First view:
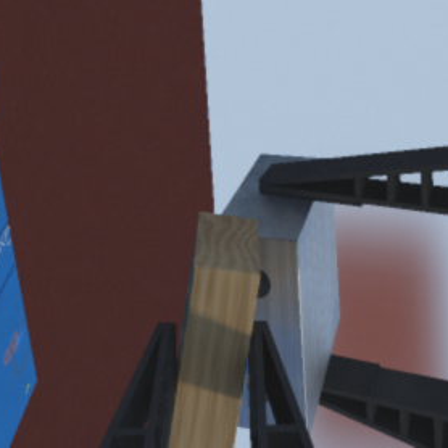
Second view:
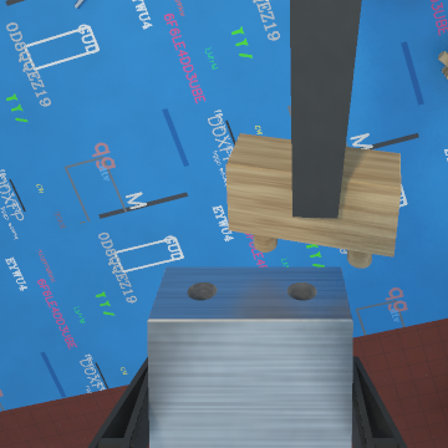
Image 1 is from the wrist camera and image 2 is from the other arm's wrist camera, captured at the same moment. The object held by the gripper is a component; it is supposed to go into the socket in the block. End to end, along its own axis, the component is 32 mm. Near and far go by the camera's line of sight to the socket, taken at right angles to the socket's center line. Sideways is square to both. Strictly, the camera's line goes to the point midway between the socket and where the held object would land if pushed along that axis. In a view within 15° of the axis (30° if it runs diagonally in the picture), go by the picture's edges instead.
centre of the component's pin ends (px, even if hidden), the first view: (215, 280)
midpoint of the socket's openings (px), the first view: (258, 334)
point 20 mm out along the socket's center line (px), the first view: (234, 393)
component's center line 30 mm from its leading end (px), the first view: (211, 369)
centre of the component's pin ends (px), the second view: (311, 251)
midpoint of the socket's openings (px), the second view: (252, 291)
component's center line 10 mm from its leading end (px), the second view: (312, 224)
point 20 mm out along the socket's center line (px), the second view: (251, 218)
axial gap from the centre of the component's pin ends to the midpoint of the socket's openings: 6.0 mm
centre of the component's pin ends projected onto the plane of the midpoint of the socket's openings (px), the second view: (311, 272)
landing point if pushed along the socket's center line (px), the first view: (223, 267)

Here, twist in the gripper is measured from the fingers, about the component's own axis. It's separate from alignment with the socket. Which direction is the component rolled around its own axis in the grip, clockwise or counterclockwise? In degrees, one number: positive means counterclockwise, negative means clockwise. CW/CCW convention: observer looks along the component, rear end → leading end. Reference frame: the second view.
-9

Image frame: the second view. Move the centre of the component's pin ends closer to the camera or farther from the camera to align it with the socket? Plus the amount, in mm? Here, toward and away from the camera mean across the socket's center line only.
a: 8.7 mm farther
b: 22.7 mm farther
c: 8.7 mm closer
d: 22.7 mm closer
c

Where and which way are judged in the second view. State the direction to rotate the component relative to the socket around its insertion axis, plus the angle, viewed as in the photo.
counterclockwise, 12°

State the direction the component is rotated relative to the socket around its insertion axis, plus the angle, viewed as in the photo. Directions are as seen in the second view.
clockwise, 12°

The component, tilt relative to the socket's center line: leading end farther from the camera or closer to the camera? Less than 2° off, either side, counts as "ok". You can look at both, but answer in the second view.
farther

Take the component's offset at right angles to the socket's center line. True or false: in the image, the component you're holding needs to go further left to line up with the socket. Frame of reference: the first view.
False

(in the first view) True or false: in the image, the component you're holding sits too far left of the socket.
True
